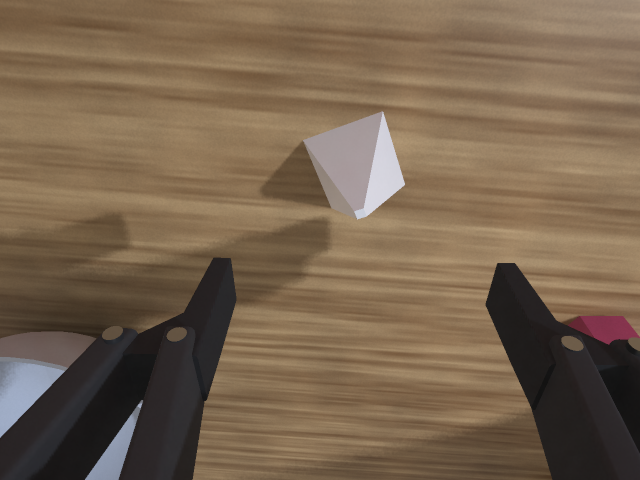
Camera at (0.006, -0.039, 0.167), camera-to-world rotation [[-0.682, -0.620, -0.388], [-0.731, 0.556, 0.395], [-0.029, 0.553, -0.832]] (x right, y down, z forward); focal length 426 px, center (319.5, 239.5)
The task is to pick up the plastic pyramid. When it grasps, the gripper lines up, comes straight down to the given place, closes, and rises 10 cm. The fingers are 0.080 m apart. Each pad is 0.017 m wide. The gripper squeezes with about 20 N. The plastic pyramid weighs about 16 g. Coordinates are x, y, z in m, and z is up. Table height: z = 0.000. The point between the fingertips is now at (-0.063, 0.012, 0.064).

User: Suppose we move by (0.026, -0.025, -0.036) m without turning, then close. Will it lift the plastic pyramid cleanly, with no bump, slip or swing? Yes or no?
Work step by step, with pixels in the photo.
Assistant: Open fingertips: (244, 130) and (483, 132)
Their height above the table: 0.028 m
Way in: clear.
Between the pads: nothing. They close 0.006 m to the side of it.
Answer: No

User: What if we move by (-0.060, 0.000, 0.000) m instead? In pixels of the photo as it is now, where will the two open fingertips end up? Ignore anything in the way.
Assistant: (357, 374) and (577, 380)

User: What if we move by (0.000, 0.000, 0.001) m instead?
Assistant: (233, 281) and (491, 286)

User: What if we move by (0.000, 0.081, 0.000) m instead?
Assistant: (98, 388) and (303, 393)
